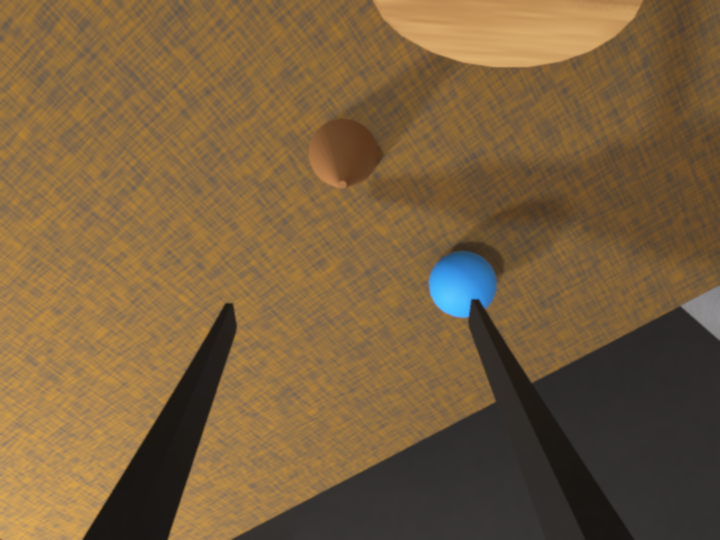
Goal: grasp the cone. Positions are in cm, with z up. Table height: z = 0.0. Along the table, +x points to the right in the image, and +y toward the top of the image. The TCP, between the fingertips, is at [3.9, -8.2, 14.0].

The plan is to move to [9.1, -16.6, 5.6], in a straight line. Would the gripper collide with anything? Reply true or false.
false

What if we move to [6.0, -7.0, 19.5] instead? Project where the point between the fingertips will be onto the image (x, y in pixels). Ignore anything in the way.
[442, 402]

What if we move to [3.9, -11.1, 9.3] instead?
[352, 307]

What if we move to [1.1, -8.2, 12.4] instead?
[278, 290]

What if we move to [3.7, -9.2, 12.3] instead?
[345, 310]
